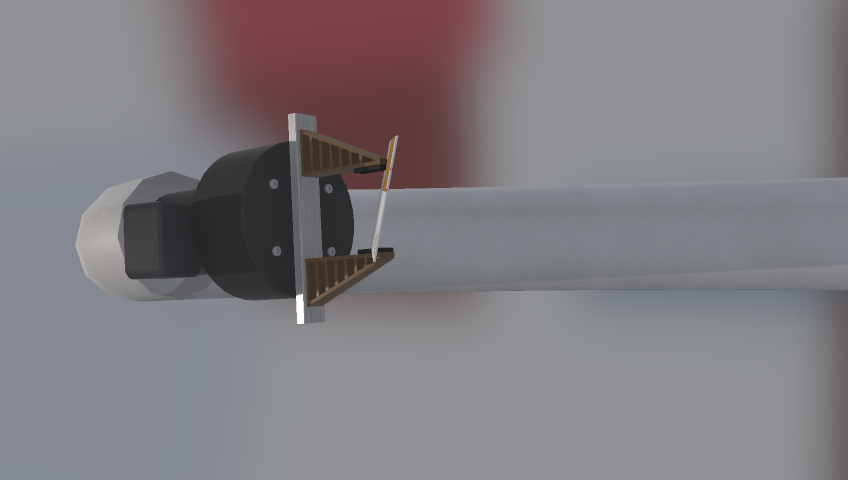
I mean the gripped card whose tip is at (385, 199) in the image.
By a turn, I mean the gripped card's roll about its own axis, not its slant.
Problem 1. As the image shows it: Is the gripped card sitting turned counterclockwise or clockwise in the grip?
clockwise
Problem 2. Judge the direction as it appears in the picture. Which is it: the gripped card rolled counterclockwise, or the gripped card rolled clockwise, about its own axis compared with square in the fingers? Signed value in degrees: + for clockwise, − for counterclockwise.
13
